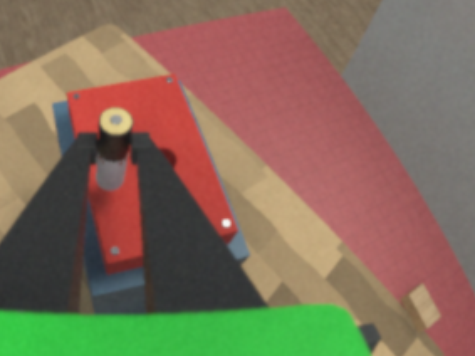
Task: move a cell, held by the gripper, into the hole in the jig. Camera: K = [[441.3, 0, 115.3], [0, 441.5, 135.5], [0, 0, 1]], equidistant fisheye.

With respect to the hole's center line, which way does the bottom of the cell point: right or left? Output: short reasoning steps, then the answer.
Bottom at [109, 178]
50 mm back along its center line: [116, 120]
If it were straight, that would be at [110, 120]
The difference has a component of 5.6 px right
At about 2.43 px/mm, that's 5.6 / 2.43 = 2.3 mm
Its tail end leans asin(2.3 / 50) = 3° that way, so its bottom points left
Answer: Left
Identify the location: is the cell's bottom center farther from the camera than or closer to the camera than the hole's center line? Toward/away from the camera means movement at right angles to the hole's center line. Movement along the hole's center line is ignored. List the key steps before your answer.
Bottom at [109, 178], hole at [162, 159]
Gap along the axis ≈ 13.6 mm
Pushed straight in, it lands at [109, 190]
Its miss has a component of 36.8 px closer to the camera
Scale that way ≈ 1.61 px/mm
Offset = 36.8 / 1.61 = 22.9 mm
Answer: Closer
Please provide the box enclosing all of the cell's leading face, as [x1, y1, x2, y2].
[95, 166, 123, 190]
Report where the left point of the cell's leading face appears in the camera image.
[96, 176]
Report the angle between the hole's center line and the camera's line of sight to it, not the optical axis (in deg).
31
